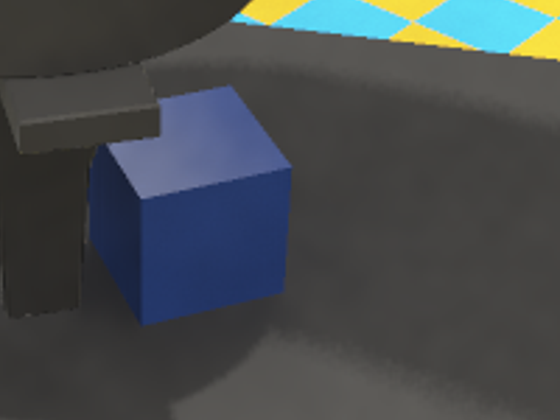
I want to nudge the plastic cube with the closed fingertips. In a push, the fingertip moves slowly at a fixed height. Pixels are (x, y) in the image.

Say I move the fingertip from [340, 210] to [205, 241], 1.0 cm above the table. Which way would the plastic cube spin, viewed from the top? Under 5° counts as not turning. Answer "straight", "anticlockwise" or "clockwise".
clockwise
